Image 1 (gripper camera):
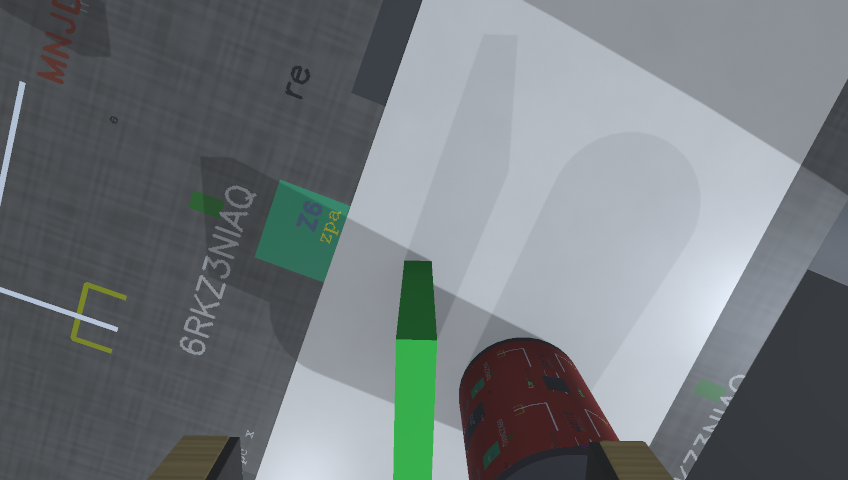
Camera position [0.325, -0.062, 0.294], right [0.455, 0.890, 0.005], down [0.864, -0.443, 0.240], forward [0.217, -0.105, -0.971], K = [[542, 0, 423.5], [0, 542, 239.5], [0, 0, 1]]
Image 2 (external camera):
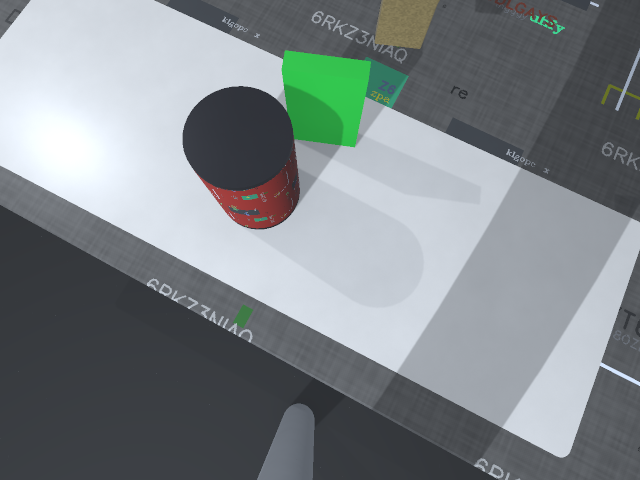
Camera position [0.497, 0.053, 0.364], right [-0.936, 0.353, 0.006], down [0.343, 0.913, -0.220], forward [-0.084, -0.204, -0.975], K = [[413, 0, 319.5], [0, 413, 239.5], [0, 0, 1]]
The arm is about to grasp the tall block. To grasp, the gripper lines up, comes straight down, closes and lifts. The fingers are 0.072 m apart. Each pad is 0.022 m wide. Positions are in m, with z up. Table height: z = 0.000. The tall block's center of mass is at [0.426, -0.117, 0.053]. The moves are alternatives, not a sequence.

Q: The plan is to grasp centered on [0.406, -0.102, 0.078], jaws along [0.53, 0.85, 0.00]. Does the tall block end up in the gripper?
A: Yes.

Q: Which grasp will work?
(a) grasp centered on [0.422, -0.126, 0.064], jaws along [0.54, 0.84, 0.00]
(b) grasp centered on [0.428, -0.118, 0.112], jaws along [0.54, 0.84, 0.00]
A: (a)

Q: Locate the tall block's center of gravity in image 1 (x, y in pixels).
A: [415, 352]

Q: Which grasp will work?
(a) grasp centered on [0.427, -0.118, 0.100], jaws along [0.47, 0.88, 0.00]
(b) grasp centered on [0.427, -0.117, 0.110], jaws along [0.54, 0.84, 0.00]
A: (a)

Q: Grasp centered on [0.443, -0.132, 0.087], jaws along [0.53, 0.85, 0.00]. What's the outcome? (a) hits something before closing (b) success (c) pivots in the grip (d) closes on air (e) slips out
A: a
